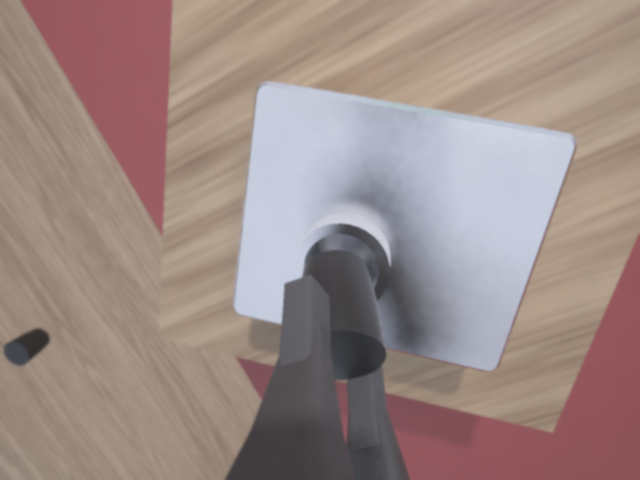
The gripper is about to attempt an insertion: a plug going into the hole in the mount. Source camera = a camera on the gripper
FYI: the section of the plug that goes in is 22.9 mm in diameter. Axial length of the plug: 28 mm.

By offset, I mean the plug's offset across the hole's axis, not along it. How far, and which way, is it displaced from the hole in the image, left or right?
1.4 mm left

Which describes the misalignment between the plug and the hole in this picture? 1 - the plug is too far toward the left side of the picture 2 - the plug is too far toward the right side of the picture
1

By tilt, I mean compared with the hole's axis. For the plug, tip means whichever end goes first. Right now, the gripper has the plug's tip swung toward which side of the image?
Left

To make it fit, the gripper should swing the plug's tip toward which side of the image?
Right

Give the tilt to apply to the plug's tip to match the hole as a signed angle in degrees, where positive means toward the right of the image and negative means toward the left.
+15°

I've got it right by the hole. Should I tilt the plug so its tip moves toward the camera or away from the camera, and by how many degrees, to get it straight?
Tip away from the camera, 24°

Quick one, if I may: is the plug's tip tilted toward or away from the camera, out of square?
Toward

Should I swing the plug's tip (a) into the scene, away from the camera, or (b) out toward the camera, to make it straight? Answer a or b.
a

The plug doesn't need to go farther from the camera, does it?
Yes, it does.
